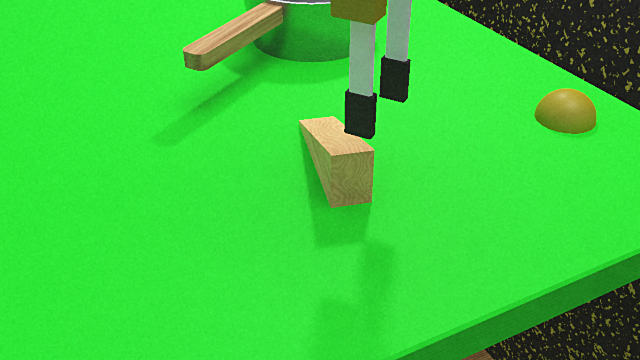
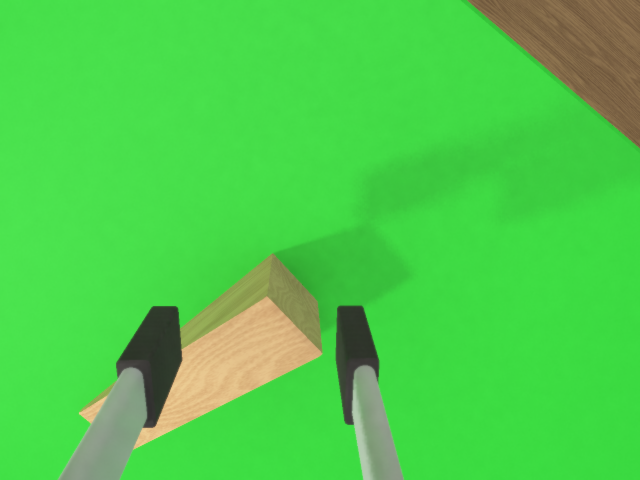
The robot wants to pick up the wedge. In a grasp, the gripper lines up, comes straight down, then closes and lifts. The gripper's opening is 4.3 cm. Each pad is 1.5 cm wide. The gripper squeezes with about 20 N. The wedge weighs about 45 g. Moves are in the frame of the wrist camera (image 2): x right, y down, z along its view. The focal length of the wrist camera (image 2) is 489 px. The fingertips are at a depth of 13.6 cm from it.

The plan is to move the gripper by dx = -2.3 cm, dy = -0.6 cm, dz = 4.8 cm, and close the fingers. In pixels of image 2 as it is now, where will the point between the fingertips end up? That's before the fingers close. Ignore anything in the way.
[214, 294]

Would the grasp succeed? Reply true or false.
false

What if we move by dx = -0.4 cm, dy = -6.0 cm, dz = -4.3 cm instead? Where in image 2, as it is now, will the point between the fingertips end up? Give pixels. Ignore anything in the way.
[208, 60]

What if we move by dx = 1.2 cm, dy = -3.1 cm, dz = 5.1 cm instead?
[308, 226]
